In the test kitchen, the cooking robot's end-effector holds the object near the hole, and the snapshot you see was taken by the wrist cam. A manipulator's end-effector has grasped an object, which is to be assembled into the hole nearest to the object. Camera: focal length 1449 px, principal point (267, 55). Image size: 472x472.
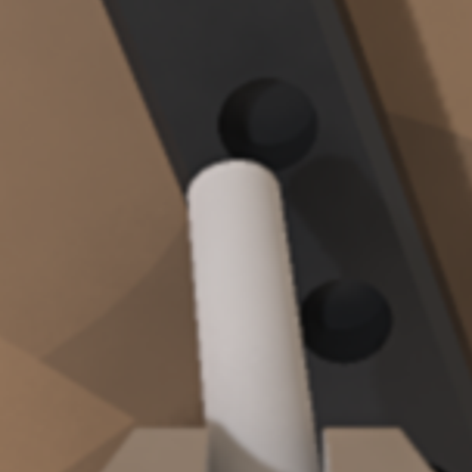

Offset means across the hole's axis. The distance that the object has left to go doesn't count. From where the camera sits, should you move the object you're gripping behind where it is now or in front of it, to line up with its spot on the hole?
Behind
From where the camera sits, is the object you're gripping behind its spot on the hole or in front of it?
In front
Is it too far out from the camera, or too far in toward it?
Too far in toward the camera, 1 mm.
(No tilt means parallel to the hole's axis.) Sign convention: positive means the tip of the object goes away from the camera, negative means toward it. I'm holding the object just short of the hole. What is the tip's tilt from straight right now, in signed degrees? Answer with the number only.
-21
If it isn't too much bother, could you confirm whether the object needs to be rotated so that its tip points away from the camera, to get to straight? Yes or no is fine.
Yes
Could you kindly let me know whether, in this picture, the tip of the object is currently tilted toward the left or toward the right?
The tip is tilted toward the left.
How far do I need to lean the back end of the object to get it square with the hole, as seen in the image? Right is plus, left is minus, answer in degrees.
-6°
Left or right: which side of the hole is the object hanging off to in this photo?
left
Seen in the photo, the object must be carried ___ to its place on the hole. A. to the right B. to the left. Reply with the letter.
A
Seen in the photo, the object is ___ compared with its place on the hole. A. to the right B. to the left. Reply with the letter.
B
